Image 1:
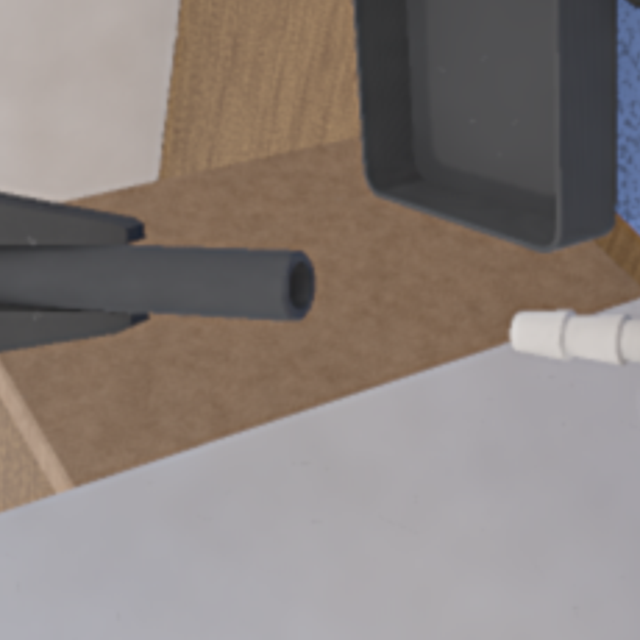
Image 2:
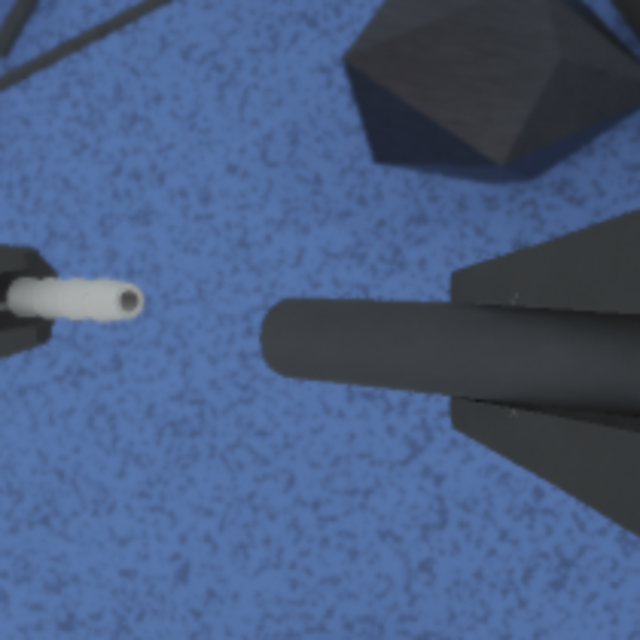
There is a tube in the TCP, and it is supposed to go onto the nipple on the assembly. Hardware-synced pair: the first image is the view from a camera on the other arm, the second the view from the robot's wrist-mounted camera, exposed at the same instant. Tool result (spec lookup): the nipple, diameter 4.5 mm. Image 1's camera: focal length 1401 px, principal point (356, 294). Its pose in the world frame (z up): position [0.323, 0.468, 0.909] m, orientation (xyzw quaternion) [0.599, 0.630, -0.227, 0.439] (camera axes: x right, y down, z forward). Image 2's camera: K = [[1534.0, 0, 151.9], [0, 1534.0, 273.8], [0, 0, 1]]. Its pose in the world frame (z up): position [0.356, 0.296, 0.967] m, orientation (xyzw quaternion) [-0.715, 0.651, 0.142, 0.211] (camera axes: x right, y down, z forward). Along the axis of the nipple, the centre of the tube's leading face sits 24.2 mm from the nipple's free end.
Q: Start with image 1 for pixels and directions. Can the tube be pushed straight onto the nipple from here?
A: No. Swing the tube's back end 4.8° away from the camera, pivoting on its leading end. Shift the tube 2.9 mm down in the image. Then push it straight on.
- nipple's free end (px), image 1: (518, 331)
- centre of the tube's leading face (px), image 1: (300, 286)
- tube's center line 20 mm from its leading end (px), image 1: (135, 278)
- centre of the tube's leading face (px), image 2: (291, 337)
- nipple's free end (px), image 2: (129, 301)
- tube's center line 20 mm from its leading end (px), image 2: (441, 348)
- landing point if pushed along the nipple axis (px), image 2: (136, 327)
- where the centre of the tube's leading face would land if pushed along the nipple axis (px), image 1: (522, 300)
